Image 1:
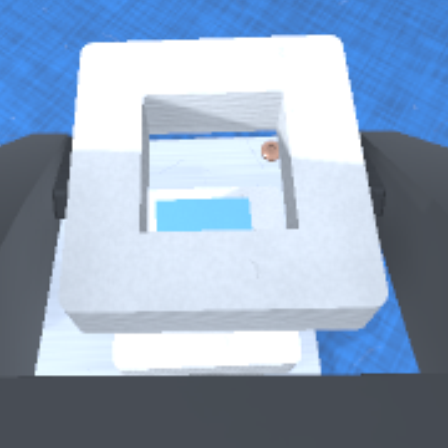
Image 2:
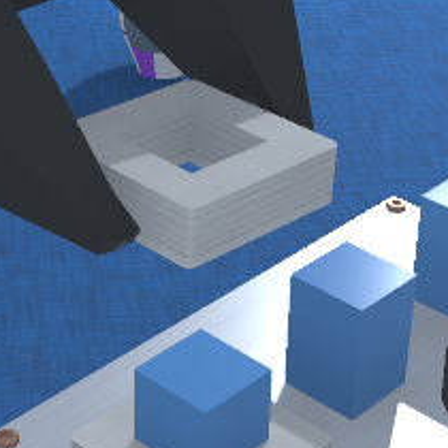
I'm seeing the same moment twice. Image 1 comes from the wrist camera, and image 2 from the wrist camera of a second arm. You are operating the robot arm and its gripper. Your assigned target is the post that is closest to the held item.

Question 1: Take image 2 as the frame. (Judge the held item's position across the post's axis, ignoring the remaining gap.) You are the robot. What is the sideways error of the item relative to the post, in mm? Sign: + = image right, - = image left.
-3.9 mm
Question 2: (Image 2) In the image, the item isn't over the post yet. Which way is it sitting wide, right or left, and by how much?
Left, 3.9 mm
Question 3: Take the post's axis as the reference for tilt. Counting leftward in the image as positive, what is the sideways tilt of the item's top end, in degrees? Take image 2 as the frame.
-2°
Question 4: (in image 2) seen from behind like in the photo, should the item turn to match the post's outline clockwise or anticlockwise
anticlockwise
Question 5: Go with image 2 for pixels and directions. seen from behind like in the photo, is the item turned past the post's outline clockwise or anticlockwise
clockwise
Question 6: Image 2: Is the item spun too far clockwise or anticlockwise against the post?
clockwise
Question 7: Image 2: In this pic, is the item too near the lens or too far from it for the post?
Too far
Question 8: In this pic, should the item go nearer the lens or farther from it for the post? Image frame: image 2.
Nearer
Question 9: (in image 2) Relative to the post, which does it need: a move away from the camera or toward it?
toward
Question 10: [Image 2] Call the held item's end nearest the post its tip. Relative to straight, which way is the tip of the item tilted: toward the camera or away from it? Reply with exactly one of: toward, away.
toward
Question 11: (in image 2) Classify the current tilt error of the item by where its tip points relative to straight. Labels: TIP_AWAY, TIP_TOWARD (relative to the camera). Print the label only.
TIP_TOWARD
